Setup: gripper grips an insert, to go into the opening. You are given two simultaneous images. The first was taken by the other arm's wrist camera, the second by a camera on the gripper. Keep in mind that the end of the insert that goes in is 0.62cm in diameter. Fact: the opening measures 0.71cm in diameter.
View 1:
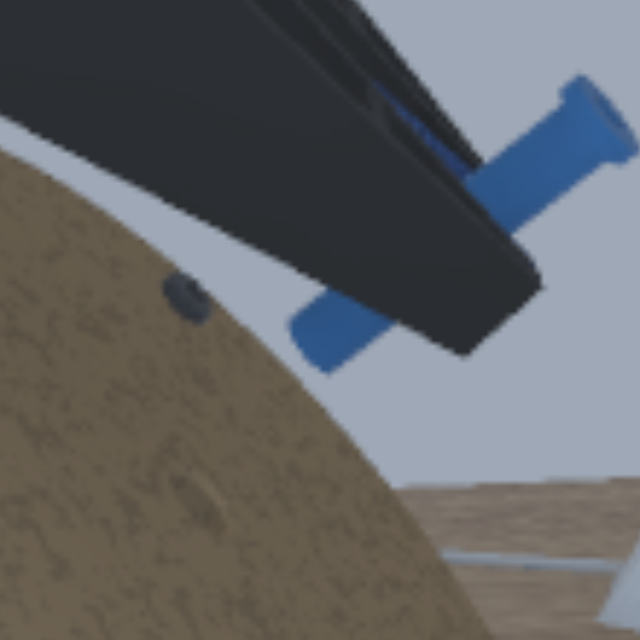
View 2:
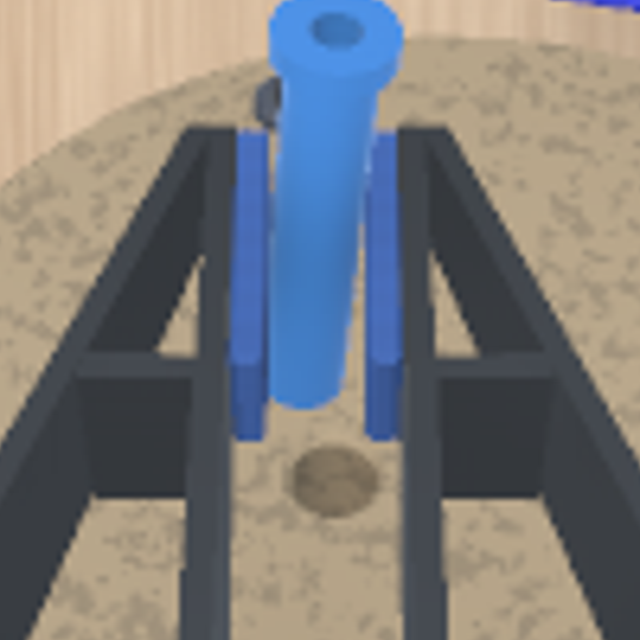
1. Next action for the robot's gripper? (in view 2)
Swing the insert's rear end 3° to the left and 2° nearer to the camera, pivoting on its tip. Shift the insert 0.0026 m to the right and 0.0032 m further from the camera. Then slide it straight in.
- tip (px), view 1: (311, 345)
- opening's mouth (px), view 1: (202, 501)
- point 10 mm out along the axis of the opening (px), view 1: (280, 433)
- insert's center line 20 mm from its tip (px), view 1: (484, 210)
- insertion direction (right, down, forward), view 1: [-0.73, 0.63, 0.28]
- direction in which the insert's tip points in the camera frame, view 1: [-0.75, 0.58, 0.32]
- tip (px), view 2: (301, 376)
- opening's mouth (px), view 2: (334, 475)
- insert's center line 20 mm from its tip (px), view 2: (320, 185)
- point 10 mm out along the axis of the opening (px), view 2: (336, 401)
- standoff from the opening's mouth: 0.0172 m
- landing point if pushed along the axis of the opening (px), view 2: (300, 507)
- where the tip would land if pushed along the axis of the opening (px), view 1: (176, 464)

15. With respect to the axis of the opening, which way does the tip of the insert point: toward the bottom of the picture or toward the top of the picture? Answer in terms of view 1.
up
